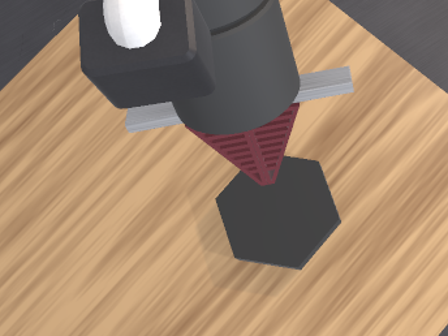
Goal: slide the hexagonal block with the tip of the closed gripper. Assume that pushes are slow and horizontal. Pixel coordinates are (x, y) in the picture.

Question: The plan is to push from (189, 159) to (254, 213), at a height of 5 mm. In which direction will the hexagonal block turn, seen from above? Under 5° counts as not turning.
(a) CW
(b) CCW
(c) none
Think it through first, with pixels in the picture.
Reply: In the picture, it goes mostly right.
The center of mass is at (279, 210).
The push's line passes below the center of mass.
Pushing right, below the center of mass, turns it counterclockwise.
Answer: b
